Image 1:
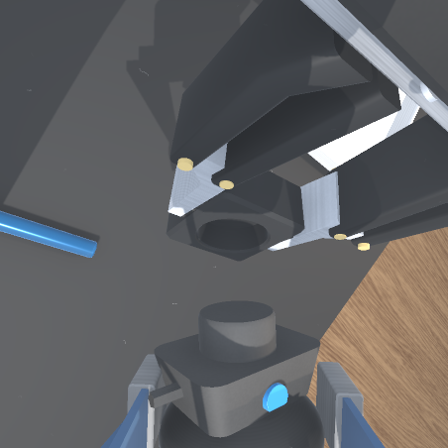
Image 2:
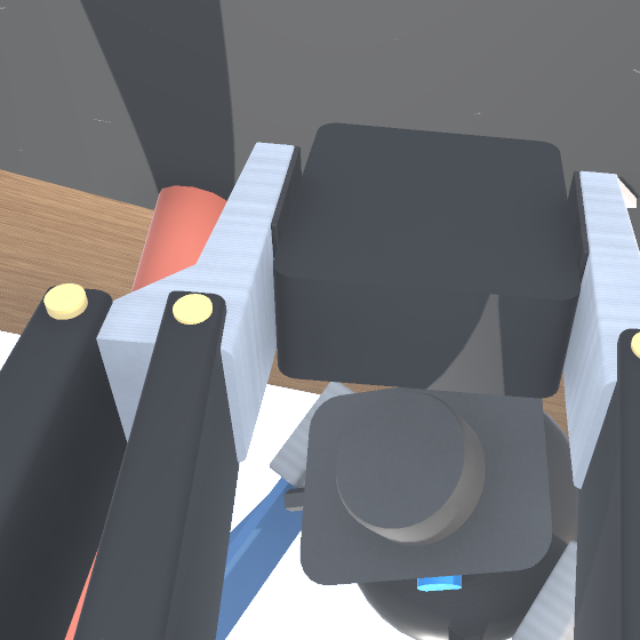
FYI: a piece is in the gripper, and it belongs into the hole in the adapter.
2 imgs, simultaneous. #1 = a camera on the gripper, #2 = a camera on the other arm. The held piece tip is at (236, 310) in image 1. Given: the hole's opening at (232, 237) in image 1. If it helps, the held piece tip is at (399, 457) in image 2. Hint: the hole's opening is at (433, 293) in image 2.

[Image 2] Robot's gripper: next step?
Swing the piece's rear end 22° to the left and 24° toward the viewer, pivoting on its tip. Move the piece 3.7 mm to the right and 8.3 mm away from the viewer. Then guide it straight in.
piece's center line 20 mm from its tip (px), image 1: (238, 366)
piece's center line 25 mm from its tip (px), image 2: (440, 490)
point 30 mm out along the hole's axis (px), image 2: (422, 412)
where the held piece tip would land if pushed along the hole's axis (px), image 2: (408, 324)
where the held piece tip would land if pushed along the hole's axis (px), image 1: (237, 227)
